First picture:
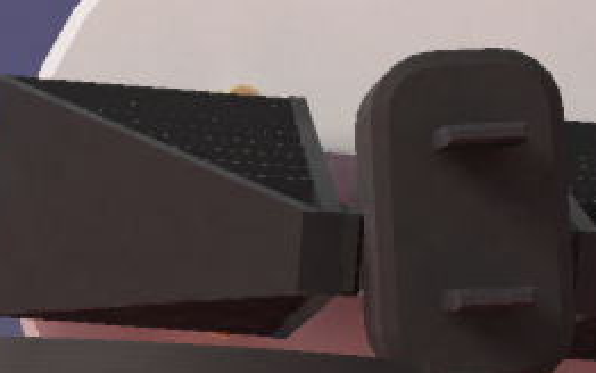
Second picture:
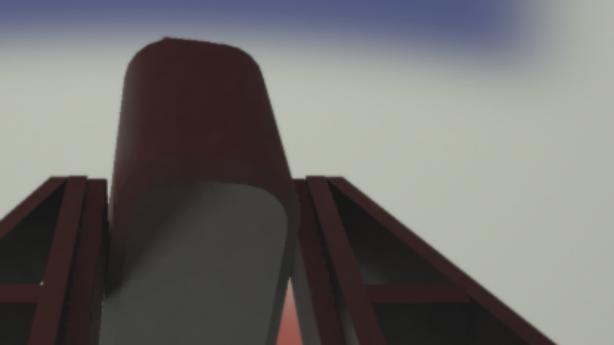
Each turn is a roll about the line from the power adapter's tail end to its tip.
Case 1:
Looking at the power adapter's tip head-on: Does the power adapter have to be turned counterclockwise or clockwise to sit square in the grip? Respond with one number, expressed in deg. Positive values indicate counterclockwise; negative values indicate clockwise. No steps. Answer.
-7.2
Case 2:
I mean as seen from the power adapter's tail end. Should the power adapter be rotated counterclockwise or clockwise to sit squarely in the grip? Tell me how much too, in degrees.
counterclockwise, 7.2°
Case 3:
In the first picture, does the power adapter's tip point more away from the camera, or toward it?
toward
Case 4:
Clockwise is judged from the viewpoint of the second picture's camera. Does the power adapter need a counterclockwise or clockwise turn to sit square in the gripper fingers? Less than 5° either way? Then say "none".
counterclockwise
